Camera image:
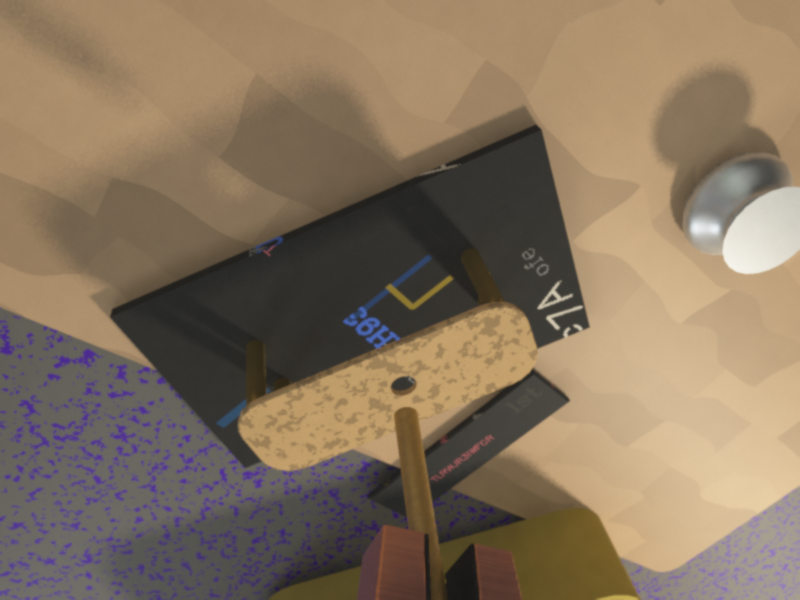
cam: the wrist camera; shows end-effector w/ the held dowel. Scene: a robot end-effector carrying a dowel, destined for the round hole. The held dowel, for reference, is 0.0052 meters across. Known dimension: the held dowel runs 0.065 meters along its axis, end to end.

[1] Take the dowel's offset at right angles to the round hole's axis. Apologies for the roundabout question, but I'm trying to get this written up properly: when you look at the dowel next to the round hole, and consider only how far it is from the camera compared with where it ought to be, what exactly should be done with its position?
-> Move it farther from the camera
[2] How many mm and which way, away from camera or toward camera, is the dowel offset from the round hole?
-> 4 mm toward the camera.
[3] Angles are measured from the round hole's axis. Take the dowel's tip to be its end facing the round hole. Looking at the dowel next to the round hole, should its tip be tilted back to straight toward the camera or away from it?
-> Its tip should be tilted back away from the camera.
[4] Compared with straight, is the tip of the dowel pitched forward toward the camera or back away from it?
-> The tip is pitched forward toward the camera.
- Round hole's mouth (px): (403, 386)
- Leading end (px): (405, 412)
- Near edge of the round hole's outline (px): (401, 376)
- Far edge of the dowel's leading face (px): (407, 418)
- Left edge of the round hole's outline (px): (390, 389)
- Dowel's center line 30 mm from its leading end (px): (425, 546)
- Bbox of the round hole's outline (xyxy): [390, 376, 416, 395]
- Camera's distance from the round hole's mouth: 15.5 cm
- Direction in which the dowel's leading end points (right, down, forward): [-0.12, -0.71, 0.69]
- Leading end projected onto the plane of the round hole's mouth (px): (395, 374)
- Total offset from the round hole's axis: 5 mm
